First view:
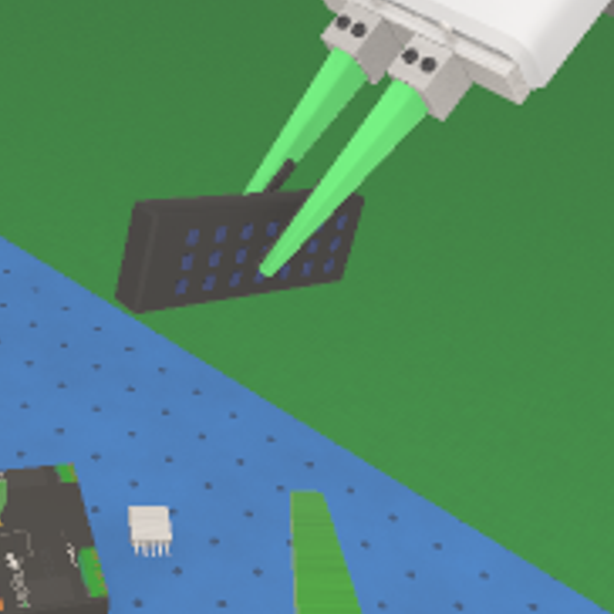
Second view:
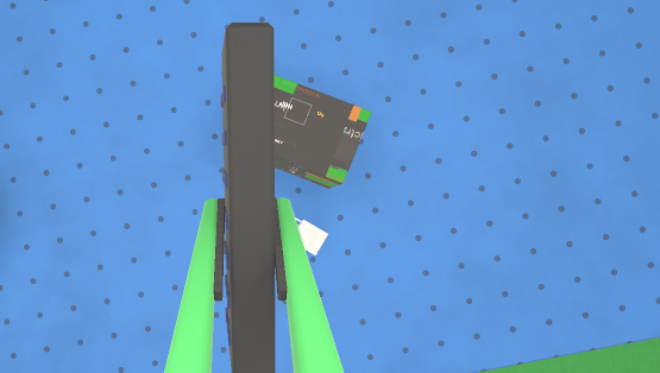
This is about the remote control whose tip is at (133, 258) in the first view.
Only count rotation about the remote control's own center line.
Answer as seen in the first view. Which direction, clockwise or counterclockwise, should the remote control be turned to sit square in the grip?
clockwise
